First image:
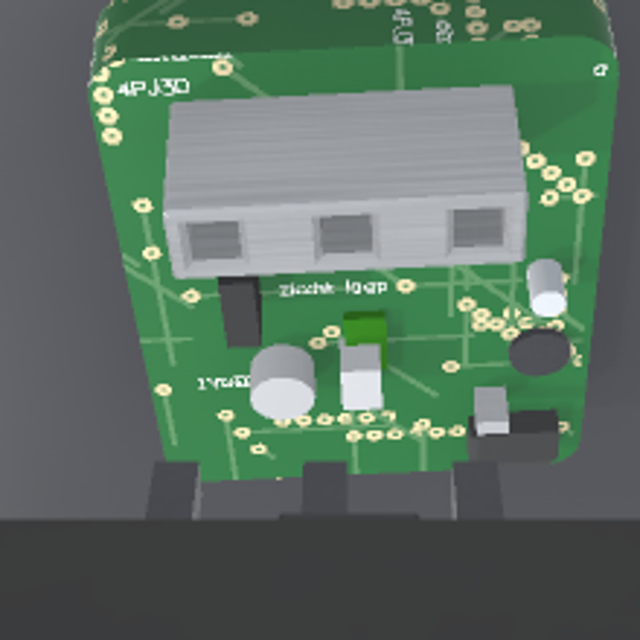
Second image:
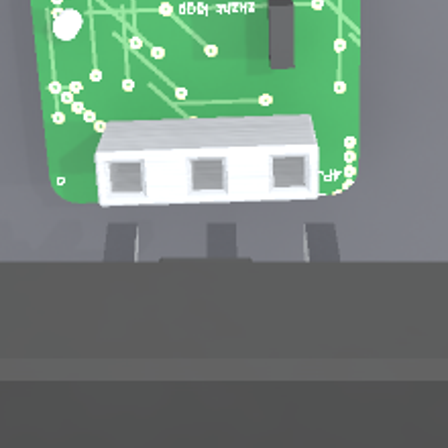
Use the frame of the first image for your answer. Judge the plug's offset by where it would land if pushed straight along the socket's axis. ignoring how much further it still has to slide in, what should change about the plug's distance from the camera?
make it closer

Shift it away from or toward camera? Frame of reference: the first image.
Toward

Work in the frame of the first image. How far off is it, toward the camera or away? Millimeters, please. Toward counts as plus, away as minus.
-1.9 mm

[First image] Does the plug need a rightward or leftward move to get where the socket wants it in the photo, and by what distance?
Rightward, 2.3 mm

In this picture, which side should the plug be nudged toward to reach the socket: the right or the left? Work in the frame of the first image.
It should be nudged toward the right.

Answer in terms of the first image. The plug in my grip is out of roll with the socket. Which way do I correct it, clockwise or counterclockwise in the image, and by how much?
Counterclockwise, by 3°.

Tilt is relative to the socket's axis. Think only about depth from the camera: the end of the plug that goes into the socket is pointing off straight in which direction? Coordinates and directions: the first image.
Away from the camera
